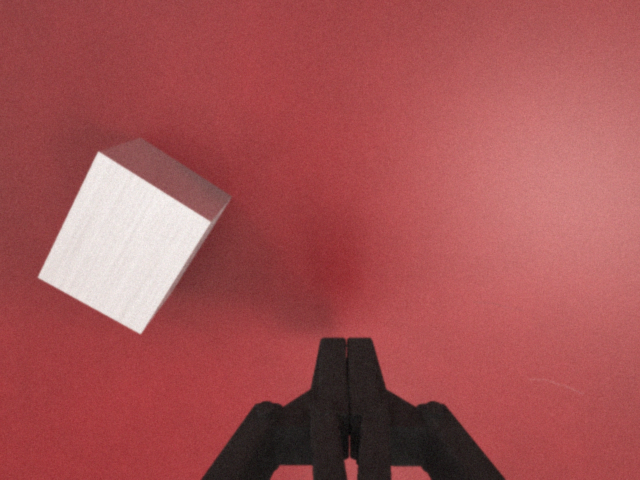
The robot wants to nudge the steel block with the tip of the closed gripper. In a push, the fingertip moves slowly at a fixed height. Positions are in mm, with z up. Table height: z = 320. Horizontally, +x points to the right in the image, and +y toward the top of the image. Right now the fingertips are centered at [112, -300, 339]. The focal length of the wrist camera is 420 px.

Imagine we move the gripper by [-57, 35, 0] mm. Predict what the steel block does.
It slides along with almost no turn.

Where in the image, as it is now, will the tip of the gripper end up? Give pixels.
[165, 259]

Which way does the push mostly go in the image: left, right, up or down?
left

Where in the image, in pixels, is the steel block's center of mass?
[140, 234]
